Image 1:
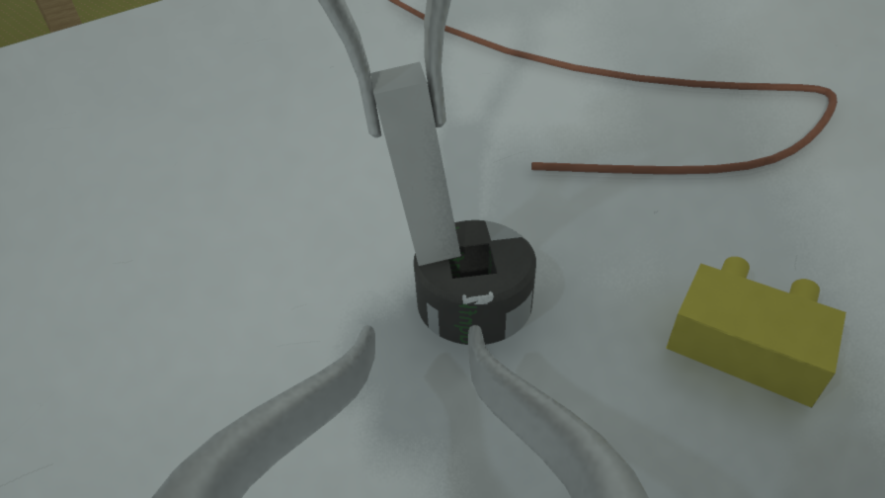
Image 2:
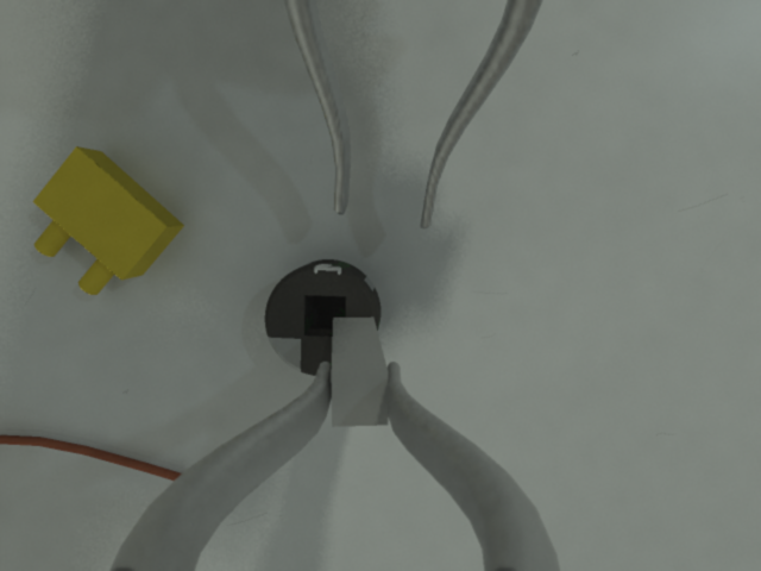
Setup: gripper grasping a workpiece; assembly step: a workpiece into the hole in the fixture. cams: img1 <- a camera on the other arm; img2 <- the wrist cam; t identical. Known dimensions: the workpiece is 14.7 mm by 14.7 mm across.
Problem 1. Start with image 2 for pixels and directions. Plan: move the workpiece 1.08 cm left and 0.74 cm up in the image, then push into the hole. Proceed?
Not yet. Tilt the workpiece's tail end 7.1° left and 2.5° up in the image, pivoting on its tip. Then make that move, and guide it straight in.
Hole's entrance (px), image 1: (471, 260)
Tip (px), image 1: (436, 247)
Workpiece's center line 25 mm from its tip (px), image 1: (423, 188)
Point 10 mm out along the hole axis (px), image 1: (471, 238)
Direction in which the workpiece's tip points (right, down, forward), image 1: [0.17, 0.75, 0.64]
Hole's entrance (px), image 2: (324, 316)
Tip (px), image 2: (353, 337)
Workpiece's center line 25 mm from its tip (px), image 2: (355, 356)
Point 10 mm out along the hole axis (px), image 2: (320, 321)
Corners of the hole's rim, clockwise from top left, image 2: (304, 295), (345, 297), (344, 337), (304, 335)
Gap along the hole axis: 0.13 cm
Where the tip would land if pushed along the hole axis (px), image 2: (354, 336)
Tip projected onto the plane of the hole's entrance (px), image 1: (436, 250)
